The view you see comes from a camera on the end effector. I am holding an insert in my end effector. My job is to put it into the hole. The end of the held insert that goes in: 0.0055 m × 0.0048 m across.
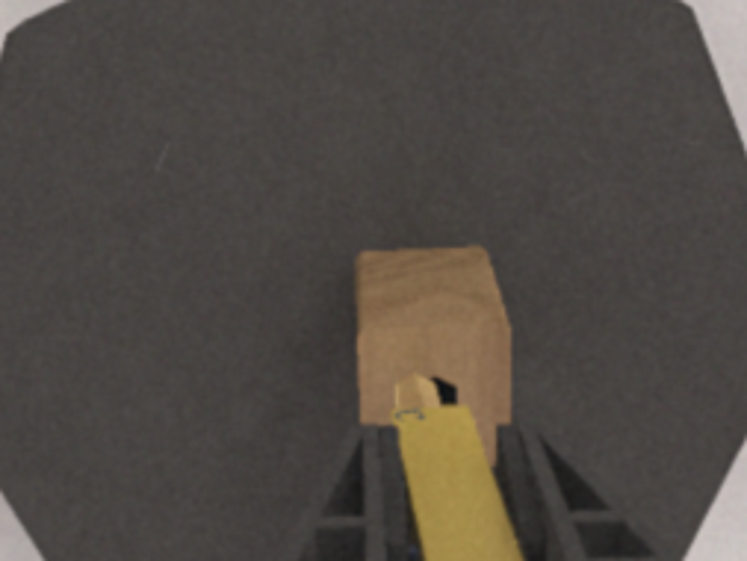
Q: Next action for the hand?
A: Tilt the insert's back end 4 deg left, pivoting on its leading end. Shift the insert 2.5 mm right and 2.2 mm away from the camera. Then slide it straight in.
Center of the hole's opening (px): (435, 398)
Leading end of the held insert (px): (414, 392)
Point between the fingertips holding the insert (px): (446, 468)
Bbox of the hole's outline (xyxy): [413, 377, 457, 419]
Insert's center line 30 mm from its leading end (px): (448, 514)
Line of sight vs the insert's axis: 26 deg
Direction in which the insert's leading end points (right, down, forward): [-0.10, -0.32, 0.94]
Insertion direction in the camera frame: [-0.03, -0.33, 0.94]
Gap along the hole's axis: 1.9 mm
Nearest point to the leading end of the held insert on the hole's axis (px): (436, 405)
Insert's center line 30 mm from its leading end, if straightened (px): (429, 517)
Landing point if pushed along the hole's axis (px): (413, 386)
